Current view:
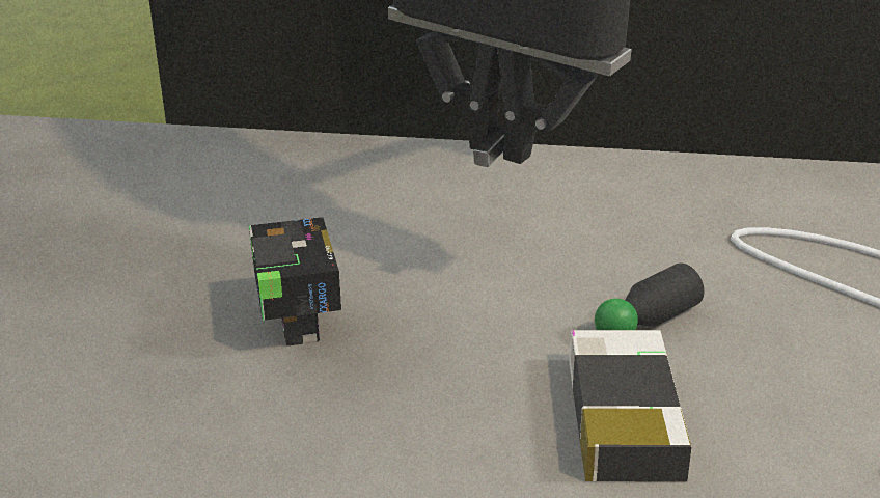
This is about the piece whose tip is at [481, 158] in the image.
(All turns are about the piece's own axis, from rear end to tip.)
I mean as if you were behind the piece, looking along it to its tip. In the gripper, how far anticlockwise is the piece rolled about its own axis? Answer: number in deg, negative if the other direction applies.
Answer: -2.3
